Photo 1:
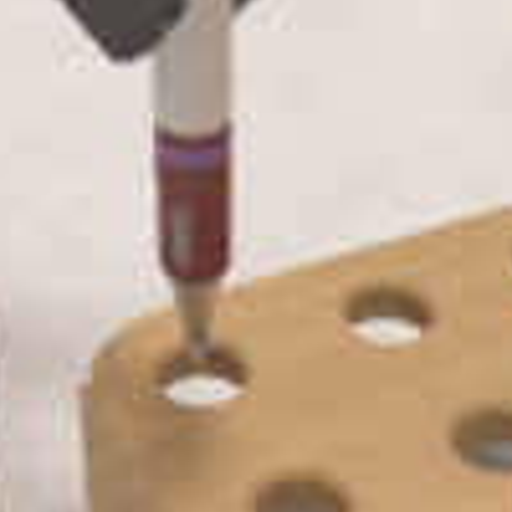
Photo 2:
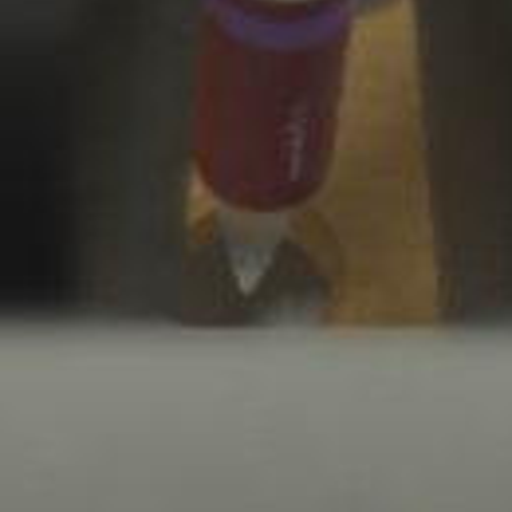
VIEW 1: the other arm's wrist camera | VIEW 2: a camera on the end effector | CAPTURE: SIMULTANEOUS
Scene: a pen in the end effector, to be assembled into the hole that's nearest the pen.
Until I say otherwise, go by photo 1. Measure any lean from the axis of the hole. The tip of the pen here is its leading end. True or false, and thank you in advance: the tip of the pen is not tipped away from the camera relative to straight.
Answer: False
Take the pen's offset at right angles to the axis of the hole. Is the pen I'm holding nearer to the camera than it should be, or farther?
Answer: It's farther than it should be.
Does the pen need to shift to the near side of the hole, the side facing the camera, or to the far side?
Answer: near
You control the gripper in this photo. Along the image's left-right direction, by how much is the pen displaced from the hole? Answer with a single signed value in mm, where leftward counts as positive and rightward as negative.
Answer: +0.7 mm
